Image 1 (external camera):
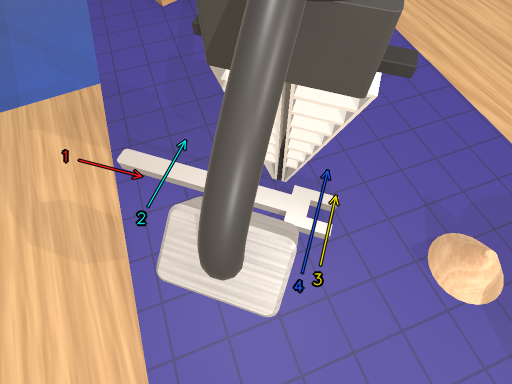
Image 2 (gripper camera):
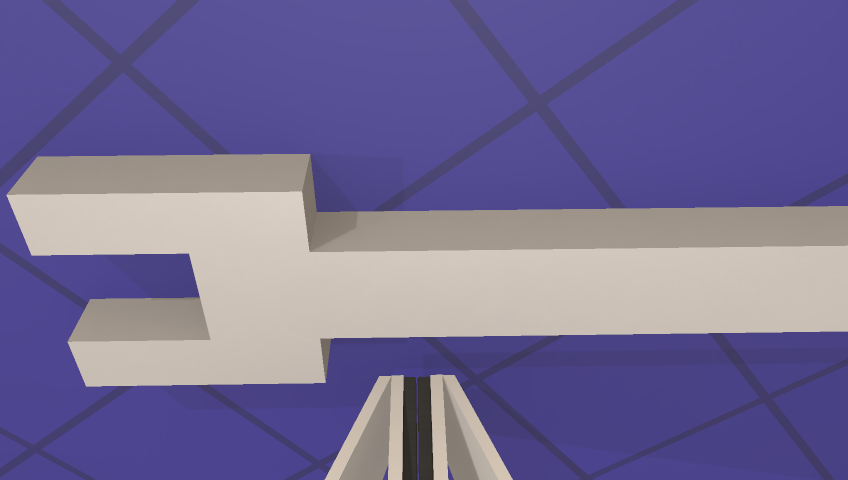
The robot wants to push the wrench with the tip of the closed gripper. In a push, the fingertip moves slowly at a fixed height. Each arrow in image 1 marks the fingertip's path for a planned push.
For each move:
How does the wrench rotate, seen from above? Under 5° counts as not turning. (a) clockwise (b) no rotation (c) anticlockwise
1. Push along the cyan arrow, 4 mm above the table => a
